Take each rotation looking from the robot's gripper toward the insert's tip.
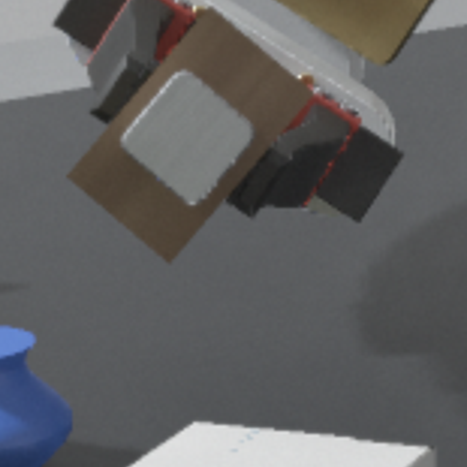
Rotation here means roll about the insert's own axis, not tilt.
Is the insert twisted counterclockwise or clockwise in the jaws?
counterclockwise
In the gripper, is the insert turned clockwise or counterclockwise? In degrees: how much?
7° counterclockwise
